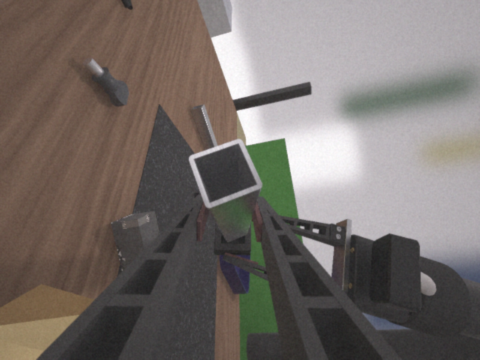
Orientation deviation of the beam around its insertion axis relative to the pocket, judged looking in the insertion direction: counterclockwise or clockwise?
counterclockwise
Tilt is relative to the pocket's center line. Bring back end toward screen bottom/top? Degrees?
Toward screen top, 4°
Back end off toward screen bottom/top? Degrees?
Toward screen bottom, 4°
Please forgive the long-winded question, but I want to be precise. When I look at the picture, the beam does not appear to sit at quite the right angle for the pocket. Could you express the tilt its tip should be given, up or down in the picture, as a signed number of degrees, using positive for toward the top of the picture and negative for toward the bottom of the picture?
-4°
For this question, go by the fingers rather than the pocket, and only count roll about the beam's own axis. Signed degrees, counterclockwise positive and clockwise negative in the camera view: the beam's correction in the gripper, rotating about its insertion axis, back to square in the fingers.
-23°
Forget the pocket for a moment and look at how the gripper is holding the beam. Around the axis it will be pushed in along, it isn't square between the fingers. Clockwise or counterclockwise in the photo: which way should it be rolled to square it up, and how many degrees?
clockwise, 23 degrees
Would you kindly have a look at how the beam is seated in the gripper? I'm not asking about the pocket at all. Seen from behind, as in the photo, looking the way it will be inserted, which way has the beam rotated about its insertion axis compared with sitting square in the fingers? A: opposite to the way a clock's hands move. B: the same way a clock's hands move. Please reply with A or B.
A
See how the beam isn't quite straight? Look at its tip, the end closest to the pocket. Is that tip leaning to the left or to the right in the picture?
Right
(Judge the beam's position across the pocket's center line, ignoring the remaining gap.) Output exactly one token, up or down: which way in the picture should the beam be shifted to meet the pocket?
down
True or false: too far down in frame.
False
